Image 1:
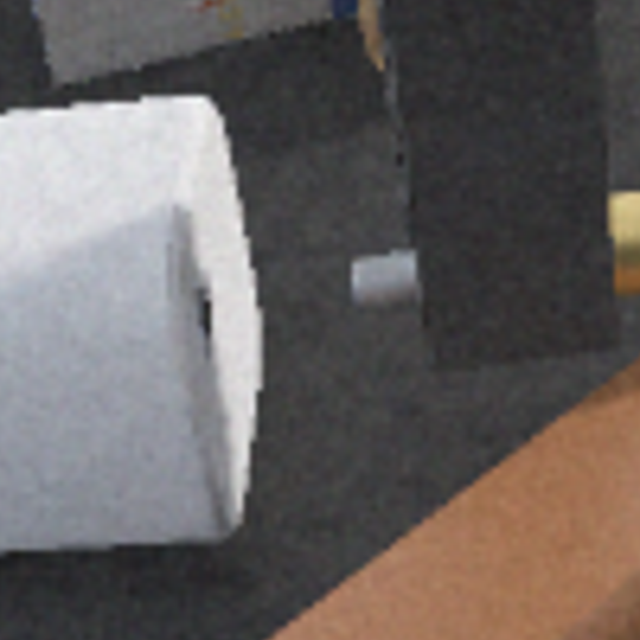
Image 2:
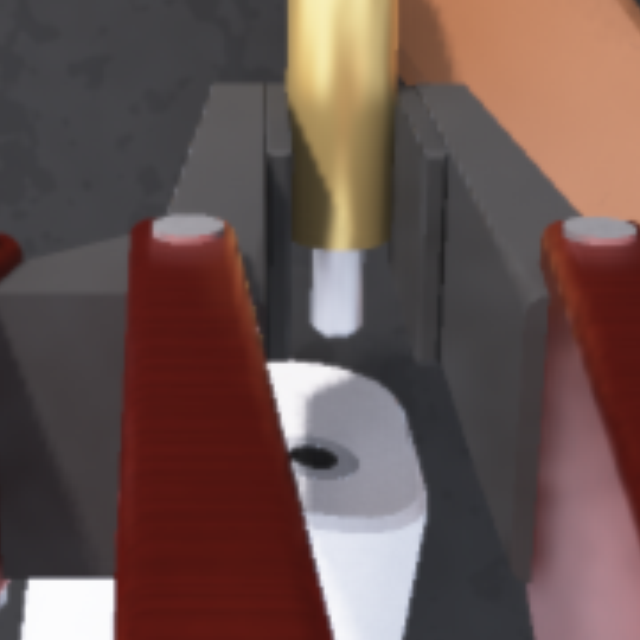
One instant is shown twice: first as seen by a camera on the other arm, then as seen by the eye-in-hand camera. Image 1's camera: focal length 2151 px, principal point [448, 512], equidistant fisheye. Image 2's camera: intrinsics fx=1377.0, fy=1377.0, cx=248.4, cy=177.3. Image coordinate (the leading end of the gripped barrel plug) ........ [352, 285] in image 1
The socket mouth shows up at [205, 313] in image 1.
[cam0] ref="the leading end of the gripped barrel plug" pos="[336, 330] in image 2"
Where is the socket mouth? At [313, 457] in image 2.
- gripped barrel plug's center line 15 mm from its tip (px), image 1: [489, 265]
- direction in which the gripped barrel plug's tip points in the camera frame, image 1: [-0.99, 0.15, -0.02]
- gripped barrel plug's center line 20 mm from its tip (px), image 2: [340, 152]
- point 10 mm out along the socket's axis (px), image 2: [327, 377]
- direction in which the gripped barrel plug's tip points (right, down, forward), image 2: [0.00, 0.96, 0.27]
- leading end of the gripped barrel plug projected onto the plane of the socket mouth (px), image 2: [313, 466]
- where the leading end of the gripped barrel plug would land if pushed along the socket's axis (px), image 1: [202, 296]
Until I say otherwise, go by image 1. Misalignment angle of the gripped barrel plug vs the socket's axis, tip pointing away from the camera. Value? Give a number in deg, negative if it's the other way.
-6
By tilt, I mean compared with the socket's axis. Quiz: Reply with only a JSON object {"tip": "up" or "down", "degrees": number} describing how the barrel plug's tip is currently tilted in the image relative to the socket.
{"tip": "down", "degrees": 5}
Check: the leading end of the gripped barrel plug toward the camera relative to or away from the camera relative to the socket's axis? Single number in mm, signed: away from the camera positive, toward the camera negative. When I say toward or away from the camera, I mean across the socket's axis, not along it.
-1
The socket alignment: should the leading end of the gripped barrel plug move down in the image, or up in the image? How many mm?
2 mm down
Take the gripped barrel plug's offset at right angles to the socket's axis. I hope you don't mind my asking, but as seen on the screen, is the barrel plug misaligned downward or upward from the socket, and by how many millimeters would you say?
Upward, 2 mm
